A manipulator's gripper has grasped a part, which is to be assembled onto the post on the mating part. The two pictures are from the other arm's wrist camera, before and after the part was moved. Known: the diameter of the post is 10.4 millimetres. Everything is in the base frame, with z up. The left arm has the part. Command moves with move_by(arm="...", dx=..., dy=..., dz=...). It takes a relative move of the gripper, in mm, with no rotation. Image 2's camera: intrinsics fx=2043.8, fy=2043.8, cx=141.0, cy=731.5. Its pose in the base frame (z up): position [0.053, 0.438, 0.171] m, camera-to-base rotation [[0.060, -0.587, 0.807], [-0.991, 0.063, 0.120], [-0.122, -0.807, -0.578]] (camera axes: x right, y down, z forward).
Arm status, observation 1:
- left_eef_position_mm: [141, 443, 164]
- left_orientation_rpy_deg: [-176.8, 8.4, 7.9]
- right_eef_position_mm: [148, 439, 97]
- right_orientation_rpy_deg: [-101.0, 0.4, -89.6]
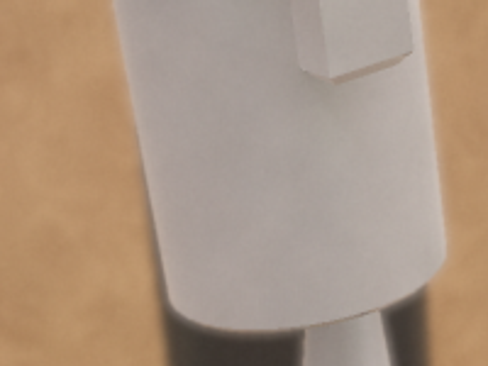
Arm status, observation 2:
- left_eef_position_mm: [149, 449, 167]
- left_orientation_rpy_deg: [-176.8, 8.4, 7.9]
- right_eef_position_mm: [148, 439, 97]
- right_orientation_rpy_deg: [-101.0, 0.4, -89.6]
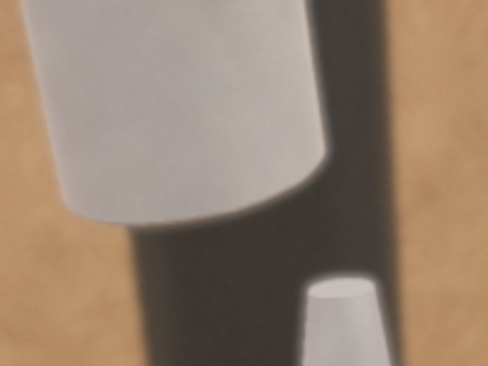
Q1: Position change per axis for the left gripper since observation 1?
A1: [8, 6, 3]
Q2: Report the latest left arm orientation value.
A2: [-176.8, 8.4, 7.9]
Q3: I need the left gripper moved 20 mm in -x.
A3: move_by(arm="left", dx=-20, dy=0, dz=0)
